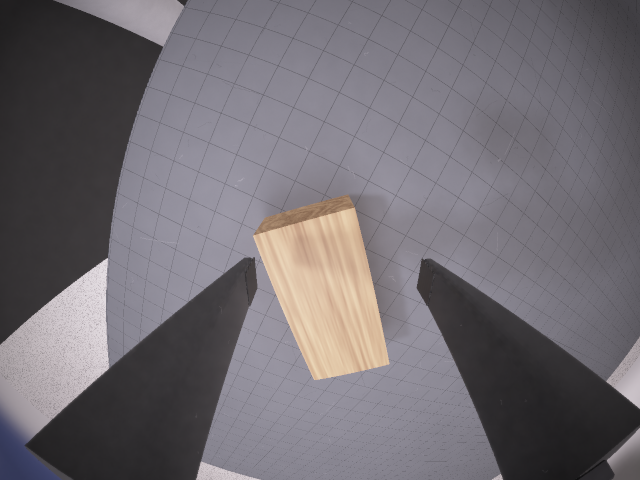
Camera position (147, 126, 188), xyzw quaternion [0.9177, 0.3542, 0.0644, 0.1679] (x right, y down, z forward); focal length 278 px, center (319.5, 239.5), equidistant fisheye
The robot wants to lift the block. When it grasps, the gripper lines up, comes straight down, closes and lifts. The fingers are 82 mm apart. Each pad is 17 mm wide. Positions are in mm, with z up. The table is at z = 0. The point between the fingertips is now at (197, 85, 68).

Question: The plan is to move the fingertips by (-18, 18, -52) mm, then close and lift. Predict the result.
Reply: It slips out as the fingers close.

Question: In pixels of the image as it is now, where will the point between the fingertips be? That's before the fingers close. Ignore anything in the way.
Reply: (333, 199)

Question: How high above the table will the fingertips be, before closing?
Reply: 16 mm
